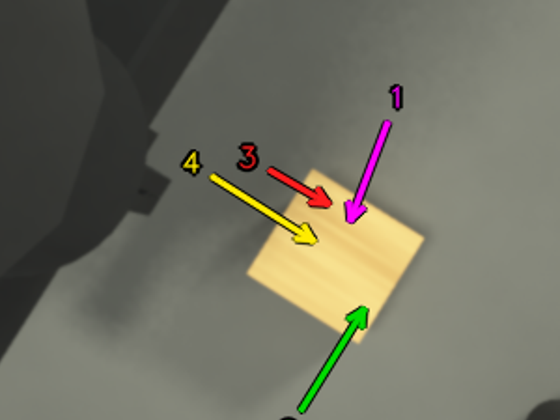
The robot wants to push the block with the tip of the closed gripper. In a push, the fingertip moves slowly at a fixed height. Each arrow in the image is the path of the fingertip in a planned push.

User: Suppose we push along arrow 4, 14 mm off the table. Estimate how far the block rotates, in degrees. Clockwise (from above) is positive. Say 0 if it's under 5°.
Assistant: 0
